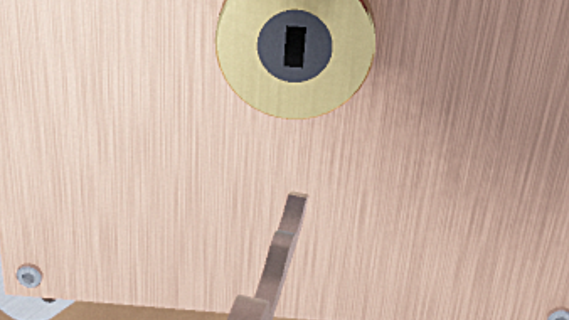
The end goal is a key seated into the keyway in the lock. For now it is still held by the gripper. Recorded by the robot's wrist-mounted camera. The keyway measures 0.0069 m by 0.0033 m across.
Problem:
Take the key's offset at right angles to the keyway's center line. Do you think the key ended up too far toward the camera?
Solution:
No

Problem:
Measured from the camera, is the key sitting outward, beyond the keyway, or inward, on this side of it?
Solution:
Outward

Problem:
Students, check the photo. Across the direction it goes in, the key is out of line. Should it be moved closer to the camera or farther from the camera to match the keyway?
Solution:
Closer

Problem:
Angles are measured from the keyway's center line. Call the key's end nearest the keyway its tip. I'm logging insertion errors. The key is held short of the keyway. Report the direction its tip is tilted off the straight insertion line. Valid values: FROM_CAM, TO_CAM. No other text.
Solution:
TO_CAM

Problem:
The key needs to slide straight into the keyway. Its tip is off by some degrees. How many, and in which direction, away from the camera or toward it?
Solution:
5 degrees, toward the camera.

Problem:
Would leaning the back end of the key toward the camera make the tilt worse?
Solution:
No

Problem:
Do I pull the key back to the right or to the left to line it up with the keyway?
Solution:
left

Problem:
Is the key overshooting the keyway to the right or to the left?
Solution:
right

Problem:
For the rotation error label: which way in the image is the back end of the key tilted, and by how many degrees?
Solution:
Left, 8°

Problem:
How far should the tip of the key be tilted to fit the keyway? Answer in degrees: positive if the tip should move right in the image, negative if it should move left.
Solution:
-8°

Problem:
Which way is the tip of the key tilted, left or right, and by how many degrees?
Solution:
Right, 8 degrees
